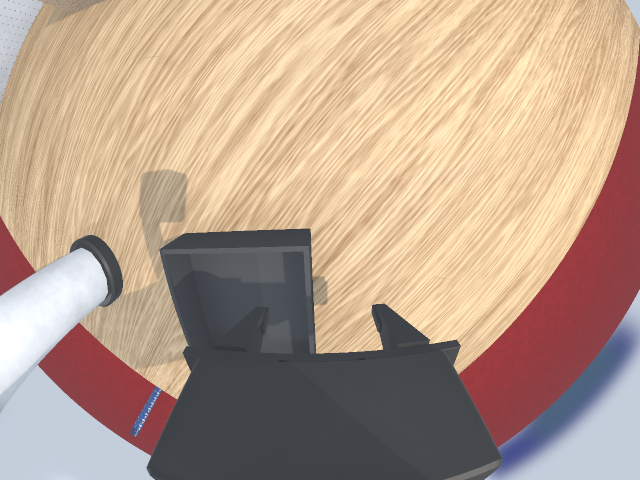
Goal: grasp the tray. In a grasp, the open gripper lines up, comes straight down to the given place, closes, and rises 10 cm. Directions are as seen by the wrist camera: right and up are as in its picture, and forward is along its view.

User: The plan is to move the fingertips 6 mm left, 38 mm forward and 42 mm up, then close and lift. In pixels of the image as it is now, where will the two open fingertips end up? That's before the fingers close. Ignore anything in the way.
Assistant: [270, 244] and [354, 242]

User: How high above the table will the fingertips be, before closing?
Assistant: 28 mm

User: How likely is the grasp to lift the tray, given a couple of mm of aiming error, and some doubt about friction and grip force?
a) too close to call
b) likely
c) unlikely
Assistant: c

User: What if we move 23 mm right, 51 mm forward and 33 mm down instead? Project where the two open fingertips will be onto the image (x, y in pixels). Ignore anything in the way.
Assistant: [309, 331] and [384, 328]

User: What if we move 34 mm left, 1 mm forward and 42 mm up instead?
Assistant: [219, 245] and [319, 243]

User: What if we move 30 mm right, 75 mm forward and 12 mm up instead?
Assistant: [317, 276] and [386, 274]
